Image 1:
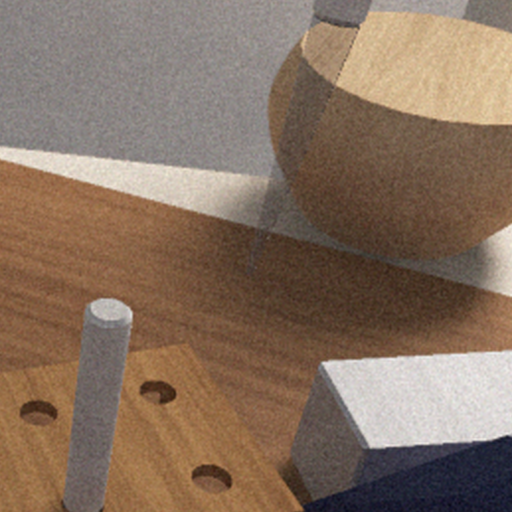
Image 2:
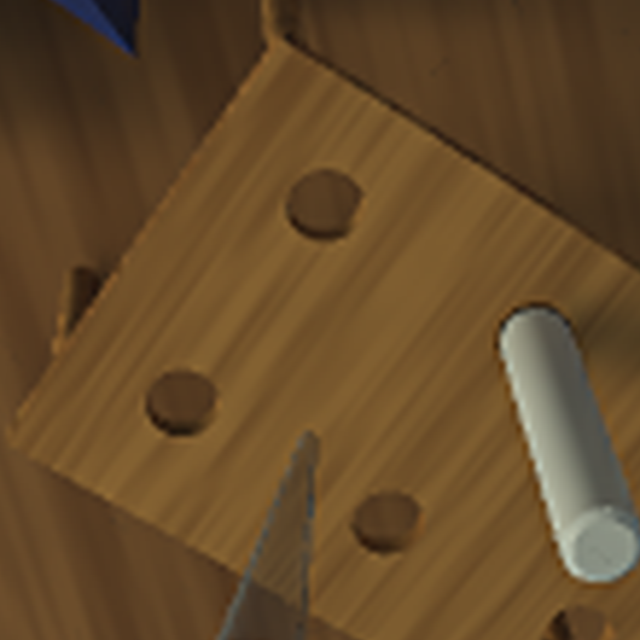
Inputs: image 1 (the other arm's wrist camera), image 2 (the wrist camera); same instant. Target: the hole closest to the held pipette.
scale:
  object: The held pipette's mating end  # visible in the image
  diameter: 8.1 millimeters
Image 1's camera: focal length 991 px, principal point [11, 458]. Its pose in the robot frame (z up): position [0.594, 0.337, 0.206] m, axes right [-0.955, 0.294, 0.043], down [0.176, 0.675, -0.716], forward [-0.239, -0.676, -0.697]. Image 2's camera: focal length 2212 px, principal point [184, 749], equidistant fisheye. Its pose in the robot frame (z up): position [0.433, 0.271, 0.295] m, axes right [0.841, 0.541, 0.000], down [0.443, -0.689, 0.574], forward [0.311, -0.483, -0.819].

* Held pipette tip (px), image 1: [248, 273]
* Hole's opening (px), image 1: [211, 478]
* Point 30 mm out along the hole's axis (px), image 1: [238, 376]
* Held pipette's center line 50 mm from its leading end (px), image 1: [341, 6]
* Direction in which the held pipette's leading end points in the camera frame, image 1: [-0.16, 0.77, 0.62]
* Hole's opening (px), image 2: [325, 206]
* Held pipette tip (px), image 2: [309, 436]
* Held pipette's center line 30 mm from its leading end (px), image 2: [276, 581]
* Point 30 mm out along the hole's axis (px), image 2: [341, 306]
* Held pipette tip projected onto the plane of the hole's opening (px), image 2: [288, 244]
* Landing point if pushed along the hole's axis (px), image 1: [203, 458]

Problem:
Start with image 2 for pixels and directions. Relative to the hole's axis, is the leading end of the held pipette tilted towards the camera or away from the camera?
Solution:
Away

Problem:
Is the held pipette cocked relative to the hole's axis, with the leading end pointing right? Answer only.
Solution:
Yes

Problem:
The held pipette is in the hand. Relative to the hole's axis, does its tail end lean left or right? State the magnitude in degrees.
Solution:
Left, 8.0°

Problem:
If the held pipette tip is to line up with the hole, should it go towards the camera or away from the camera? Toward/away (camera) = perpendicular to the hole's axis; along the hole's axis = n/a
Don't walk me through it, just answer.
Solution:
Towards

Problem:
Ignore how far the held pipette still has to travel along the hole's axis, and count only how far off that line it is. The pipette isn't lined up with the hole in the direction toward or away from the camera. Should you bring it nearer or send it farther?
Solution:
Nearer

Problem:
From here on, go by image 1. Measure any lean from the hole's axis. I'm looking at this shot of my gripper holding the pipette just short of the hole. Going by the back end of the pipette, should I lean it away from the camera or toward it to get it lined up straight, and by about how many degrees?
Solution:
Toward the camera, 7.1°

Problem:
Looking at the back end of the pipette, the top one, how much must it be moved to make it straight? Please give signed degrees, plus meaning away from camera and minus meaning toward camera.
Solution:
-7.1°
